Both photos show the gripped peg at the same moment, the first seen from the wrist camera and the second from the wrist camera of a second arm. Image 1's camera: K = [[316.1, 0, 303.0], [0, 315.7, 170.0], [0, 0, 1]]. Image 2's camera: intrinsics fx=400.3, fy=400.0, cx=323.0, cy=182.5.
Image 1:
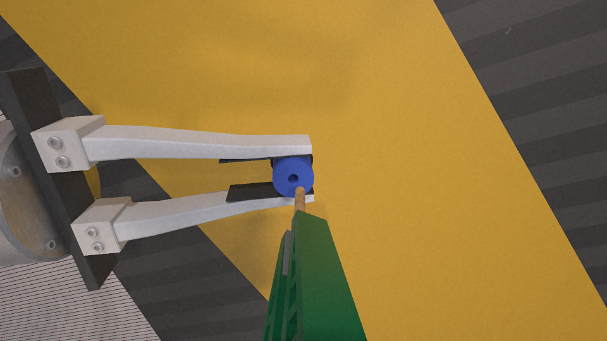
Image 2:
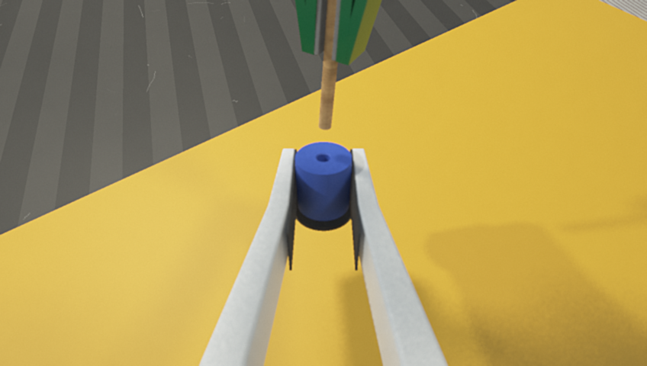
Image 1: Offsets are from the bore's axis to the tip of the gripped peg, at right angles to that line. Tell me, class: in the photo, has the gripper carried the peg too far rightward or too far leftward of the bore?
It has carried it too far rightward.
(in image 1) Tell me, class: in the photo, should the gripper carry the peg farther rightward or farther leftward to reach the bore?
It should carry it farther leftward.
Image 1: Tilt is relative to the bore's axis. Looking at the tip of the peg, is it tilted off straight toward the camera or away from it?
Toward
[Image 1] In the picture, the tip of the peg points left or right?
right
